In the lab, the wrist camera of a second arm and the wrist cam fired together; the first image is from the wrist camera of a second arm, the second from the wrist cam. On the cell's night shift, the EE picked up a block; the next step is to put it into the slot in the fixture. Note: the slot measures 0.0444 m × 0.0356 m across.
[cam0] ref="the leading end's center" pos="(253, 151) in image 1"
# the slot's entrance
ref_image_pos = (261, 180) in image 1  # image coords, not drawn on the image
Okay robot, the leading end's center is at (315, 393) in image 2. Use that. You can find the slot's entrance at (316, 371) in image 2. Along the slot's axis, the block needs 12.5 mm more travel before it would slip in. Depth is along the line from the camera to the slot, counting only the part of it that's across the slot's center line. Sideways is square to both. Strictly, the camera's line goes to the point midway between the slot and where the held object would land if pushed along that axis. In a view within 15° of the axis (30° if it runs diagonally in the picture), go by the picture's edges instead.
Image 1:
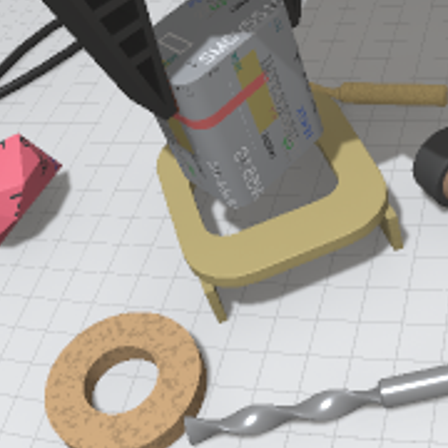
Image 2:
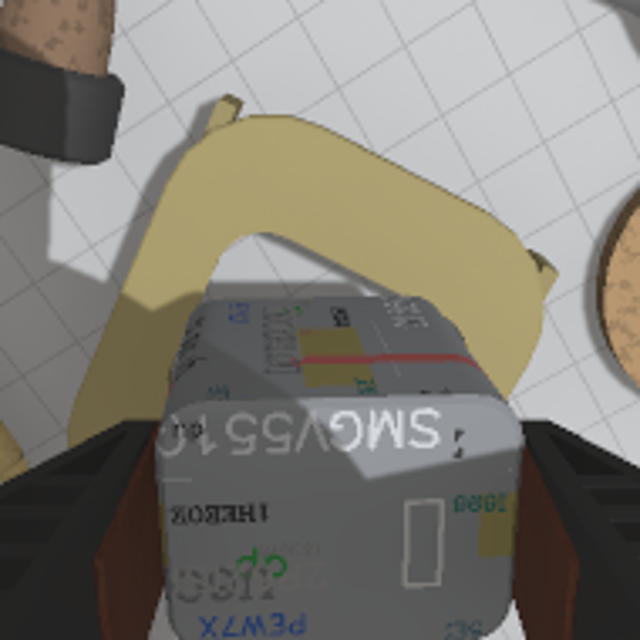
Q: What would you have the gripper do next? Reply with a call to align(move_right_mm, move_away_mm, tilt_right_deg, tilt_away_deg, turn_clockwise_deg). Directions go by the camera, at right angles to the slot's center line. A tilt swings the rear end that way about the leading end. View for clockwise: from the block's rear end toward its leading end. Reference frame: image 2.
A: align(0.0, 0.6, -5, 2, 26)
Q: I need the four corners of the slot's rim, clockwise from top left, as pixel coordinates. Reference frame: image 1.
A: (184, 172), (309, 124), (346, 189), (209, 243)
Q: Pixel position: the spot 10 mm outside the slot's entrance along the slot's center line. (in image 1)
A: (254, 157)
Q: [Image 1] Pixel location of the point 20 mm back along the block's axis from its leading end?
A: (233, 104)
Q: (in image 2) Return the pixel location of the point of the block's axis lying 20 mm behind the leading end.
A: (324, 439)
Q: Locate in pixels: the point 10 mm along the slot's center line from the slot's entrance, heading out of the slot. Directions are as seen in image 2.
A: (315, 391)
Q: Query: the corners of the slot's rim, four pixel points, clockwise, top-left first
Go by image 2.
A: (239, 214), (486, 336), (385, 511), (152, 405)
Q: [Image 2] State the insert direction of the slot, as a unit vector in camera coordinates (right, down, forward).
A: [0.00, -0.38, 0.92]
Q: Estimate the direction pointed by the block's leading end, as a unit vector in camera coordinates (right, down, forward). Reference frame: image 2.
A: [-0.08, -0.36, 0.93]
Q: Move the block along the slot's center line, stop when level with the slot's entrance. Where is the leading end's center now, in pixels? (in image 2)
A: (317, 368)
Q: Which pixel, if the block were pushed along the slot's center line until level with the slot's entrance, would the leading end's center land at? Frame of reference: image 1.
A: (263, 181)
